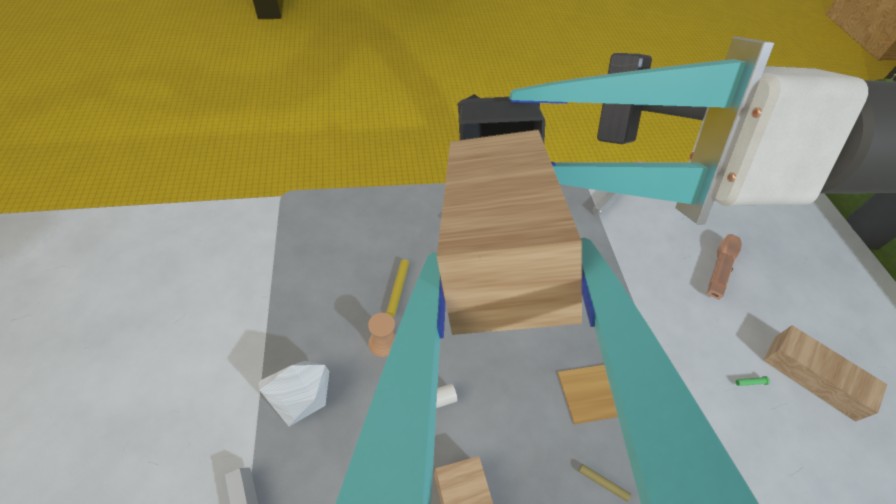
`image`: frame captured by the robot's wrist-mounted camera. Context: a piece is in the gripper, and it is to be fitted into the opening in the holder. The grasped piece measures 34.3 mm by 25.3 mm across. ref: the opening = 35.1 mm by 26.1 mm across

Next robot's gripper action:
Turn the piece 5° clockwise, as seen from its tail end. Shift the piece 3.2 mm right and 3.8 mm to the far side. Then guide it straight in.
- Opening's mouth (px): [502, 150]
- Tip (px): [497, 166]
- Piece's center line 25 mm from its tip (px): [500, 192]
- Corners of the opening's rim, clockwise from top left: [462, 123], [542, 120], [539, 175], [465, 178]
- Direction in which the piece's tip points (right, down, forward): [0.04, -0.53, 0.85]
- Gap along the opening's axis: 28.4 mm
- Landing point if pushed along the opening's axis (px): [494, 143]
